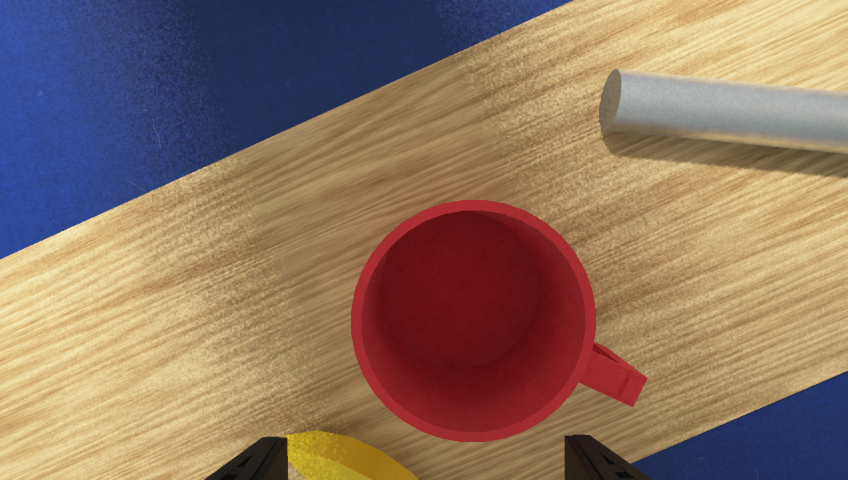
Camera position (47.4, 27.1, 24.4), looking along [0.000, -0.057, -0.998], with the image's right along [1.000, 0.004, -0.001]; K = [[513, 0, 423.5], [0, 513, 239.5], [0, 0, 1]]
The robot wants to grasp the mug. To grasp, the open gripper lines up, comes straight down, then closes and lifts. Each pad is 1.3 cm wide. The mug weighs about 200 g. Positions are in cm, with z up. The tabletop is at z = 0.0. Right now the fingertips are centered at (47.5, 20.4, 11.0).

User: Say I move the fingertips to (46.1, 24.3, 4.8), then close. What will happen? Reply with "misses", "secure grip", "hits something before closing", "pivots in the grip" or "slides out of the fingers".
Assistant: secure grip

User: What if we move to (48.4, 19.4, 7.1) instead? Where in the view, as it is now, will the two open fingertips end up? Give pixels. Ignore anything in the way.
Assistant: (343, 434) and (558, 432)

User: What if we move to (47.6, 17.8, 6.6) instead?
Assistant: (323, 470) and (531, 469)

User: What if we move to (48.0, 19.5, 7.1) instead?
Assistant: (333, 431) and (548, 429)

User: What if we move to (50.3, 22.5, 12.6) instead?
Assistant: (389, 405) and (706, 403)
